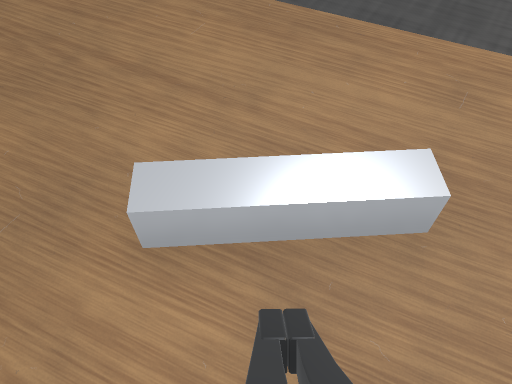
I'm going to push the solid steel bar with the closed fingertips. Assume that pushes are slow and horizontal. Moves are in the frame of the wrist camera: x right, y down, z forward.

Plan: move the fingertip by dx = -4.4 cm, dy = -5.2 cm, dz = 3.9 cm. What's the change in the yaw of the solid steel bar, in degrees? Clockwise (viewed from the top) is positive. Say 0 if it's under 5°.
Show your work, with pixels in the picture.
The push goes from (282, 324) to (178, 178).
In the picture, it goes mostly up.
The center of mass is at (285, 198).
The push's line passes left of the center of mass.
Pushing up, left of the center of mass, turns it clockwise.
Answer: 23
